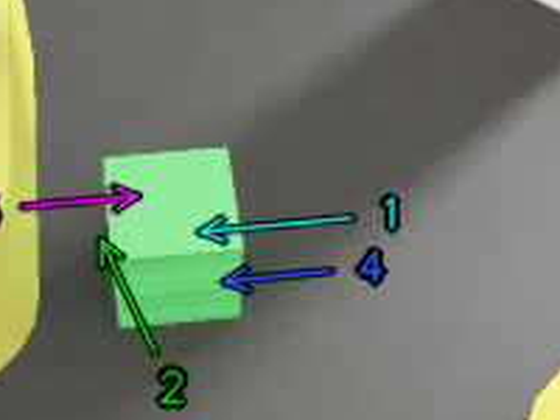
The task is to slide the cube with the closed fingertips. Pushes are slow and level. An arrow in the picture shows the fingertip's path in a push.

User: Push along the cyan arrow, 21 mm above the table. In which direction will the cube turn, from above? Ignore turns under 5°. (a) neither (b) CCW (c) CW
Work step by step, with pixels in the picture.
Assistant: The push goes from (351, 218) to (201, 231).
In the picture, it goes mostly left.
The center of mass is at (172, 238).
The push's line passes through the center of mass.
Pushing left, through the center of mass, slides it with almost no turn.
Answer: a
